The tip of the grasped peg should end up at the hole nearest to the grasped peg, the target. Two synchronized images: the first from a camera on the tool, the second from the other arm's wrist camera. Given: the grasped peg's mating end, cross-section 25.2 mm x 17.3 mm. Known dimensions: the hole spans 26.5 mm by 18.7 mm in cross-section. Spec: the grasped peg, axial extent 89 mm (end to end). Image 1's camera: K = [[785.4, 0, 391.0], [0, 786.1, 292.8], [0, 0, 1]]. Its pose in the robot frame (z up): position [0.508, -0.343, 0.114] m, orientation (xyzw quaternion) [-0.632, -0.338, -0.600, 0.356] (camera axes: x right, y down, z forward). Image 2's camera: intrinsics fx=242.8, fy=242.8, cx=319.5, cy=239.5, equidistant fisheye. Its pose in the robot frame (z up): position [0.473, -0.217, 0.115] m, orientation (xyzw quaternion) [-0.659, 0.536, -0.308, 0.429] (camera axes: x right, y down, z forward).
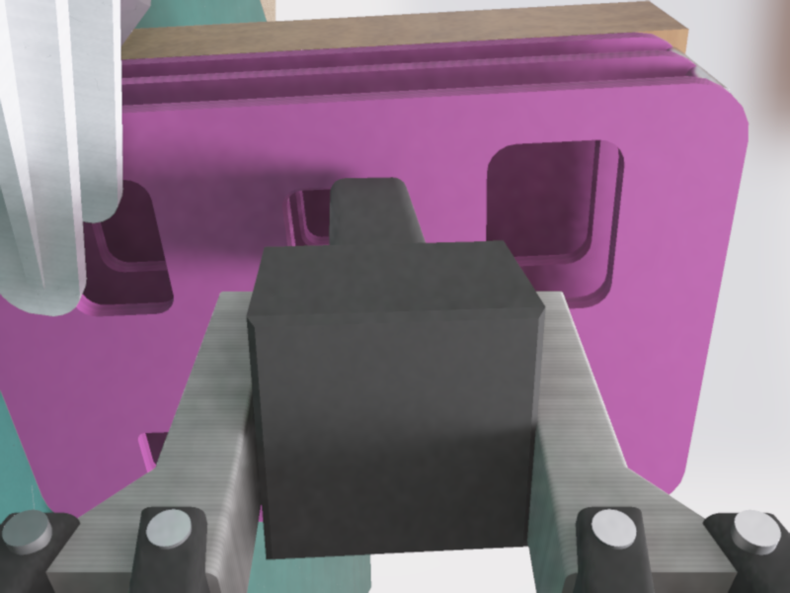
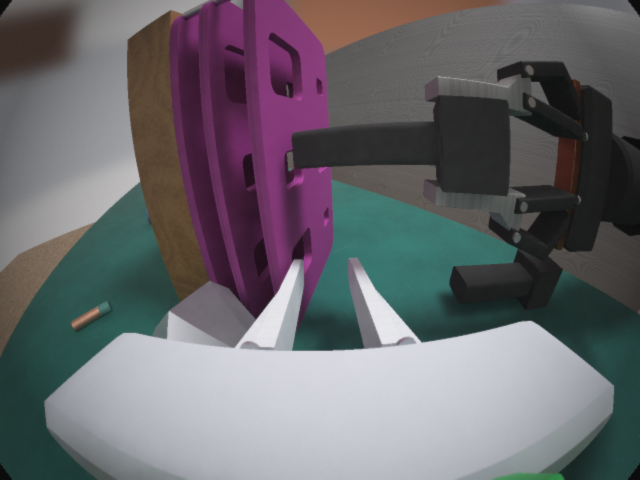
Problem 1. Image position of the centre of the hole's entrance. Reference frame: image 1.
[329, 241]
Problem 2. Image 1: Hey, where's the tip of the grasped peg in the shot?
[369, 231]
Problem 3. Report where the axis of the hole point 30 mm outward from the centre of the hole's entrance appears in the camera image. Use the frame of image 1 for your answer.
[319, 307]
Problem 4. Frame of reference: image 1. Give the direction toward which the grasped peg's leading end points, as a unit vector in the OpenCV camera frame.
[-0.07, -0.37, 0.93]
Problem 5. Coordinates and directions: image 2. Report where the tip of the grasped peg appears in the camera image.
[305, 149]
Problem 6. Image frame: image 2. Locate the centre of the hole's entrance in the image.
[295, 168]
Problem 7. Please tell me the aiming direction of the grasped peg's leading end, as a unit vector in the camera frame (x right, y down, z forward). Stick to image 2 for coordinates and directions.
[-0.91, -0.06, 0.40]
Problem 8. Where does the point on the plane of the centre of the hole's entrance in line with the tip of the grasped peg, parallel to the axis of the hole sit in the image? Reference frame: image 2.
[289, 150]
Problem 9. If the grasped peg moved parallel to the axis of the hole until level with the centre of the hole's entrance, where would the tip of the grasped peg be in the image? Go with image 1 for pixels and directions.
[370, 215]
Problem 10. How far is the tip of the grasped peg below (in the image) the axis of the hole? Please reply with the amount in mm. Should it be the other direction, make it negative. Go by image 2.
-10
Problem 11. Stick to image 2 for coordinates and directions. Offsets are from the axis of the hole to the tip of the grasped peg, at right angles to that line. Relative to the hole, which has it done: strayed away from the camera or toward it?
toward
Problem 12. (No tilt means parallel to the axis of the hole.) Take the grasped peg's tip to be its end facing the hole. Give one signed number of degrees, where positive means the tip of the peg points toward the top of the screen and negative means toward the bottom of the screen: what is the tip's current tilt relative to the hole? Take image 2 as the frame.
-3
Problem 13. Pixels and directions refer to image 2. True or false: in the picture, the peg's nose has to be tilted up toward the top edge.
True
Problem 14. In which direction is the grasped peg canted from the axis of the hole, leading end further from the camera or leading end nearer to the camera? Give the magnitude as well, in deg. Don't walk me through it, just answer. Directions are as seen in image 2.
10° further
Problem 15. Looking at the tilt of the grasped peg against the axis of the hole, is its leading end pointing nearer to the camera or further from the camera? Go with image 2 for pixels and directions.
Further
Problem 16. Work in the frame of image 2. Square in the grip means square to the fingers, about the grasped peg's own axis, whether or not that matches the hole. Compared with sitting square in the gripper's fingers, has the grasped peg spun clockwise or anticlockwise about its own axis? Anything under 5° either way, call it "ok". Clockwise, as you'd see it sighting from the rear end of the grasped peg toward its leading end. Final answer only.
ok
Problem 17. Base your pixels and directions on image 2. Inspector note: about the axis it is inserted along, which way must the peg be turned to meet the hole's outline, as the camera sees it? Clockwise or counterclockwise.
counterclockwise
